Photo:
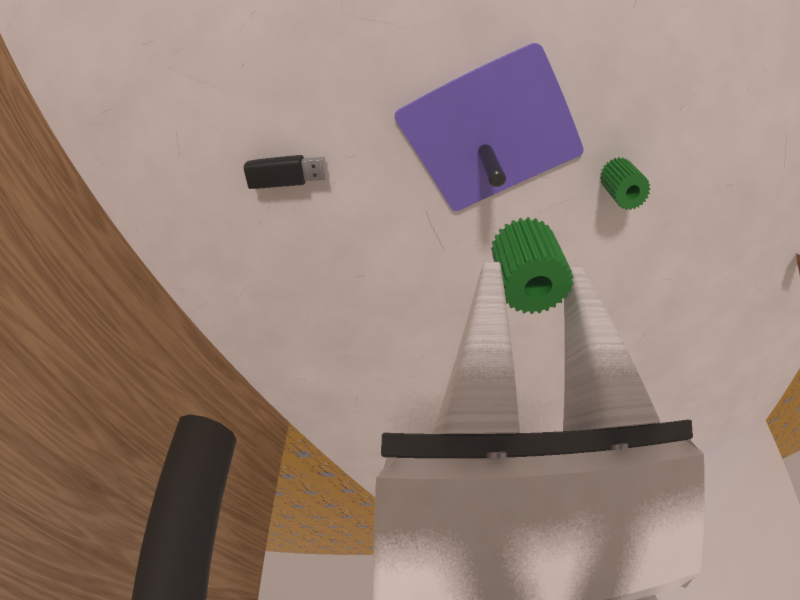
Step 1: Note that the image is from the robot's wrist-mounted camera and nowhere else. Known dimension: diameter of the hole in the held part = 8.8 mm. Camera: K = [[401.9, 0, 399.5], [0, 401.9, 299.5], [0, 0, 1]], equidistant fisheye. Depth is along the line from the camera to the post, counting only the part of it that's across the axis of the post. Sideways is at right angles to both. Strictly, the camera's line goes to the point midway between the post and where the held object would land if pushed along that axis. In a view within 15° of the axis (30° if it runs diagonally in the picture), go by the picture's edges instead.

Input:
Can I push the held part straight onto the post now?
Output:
Yes. It's lined up and straight, so slide it straight on.
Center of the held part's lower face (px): (523, 245)
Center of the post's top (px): (497, 180)
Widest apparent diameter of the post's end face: 14 px
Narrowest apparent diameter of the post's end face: 12 px
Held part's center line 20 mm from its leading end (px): (537, 283)
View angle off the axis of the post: 27.7°
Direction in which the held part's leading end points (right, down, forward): [0.02, -0.68, 0.74]
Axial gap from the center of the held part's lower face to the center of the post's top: 50.5 mm
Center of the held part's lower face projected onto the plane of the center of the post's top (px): (497, 180)
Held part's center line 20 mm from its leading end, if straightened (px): (537, 283)
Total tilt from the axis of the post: 0.2°
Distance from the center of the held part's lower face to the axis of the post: 0.4 mm
